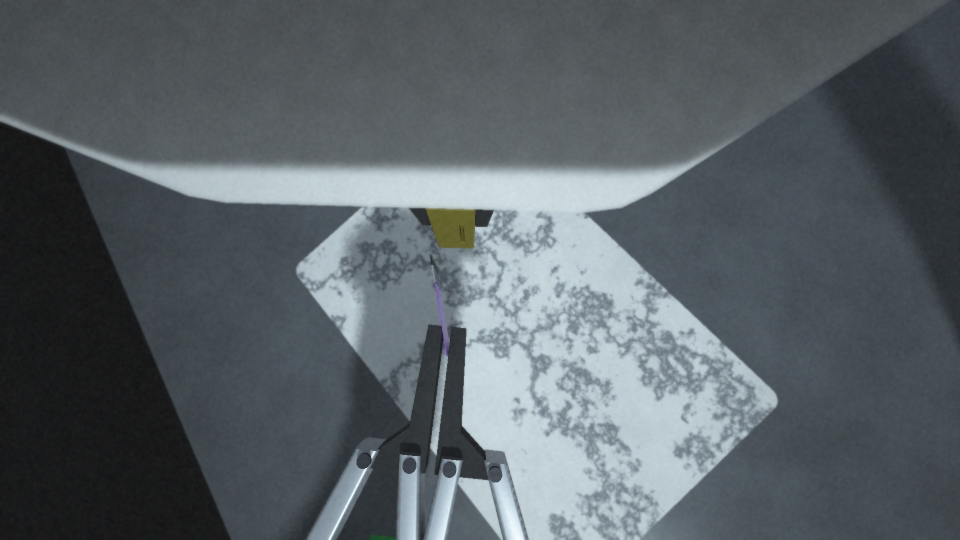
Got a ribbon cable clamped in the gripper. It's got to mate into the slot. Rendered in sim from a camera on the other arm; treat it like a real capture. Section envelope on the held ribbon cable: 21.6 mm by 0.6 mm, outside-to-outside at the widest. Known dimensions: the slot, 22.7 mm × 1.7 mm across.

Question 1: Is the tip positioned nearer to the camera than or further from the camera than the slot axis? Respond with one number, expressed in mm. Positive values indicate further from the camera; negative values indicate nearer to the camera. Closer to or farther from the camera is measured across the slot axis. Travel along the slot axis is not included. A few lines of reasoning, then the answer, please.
Tip at x=433, y=261, slot at x=462, y=234
Gap along the axis ≈ 13.0 mm
Pushed straight in, it lands at x=435, y=229
Its miss has a component of 3.9 px nearer to the camera
Scale that way ≈ 0.75 px/mm
Offset = 3.9 / 0.75 = 5.2 mm
Answer: -5.2
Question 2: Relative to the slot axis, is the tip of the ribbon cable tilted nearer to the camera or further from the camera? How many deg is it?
Further, 1 degree
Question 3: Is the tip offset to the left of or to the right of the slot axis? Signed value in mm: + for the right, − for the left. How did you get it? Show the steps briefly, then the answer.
Tip at x=433, y=261, slot at x=462, y=234
Gap along the axis ≈ 13.0 mm
Pushed straight in, it lands at x=435, y=229
Its miss has a component of 27.0 px to the left
Scale that way ≈ 2.47 px/mm
Offset = 27.0 / 2.47 = 10.9 mm
Answer: -10.9
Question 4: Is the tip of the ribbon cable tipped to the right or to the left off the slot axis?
Left
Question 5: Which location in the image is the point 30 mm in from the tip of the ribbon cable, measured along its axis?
x=446, y=338
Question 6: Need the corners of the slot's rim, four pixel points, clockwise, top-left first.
x=459, y=225, x=463, y=226, x=464, y=242, x=460, y=242
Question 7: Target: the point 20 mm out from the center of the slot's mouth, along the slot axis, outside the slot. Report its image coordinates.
x=460, y=282
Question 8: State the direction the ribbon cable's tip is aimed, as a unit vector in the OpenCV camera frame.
[-0.19, -0.96, 0.22]
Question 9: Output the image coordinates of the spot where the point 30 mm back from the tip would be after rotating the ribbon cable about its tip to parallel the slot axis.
x=429, y=340
